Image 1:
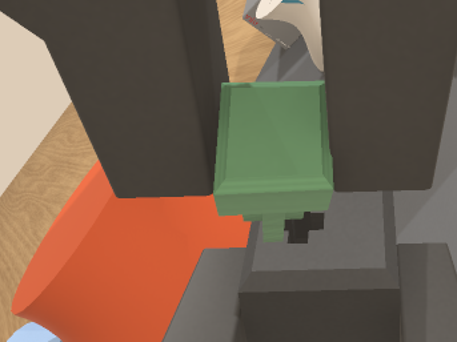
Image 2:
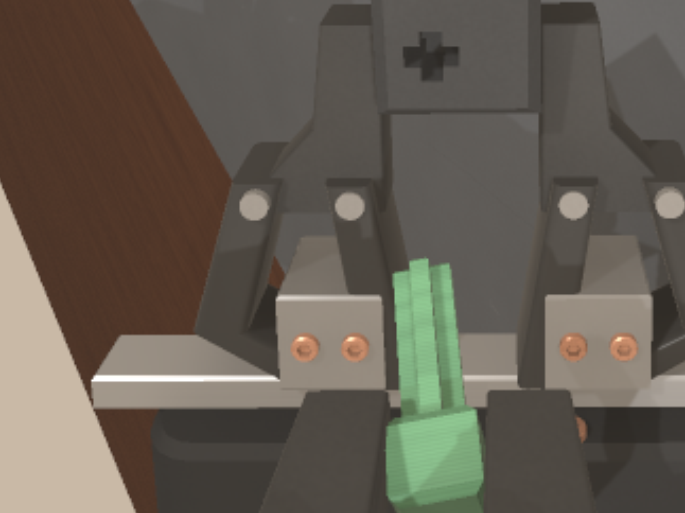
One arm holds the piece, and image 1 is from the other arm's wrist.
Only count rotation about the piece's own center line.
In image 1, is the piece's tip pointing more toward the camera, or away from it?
away
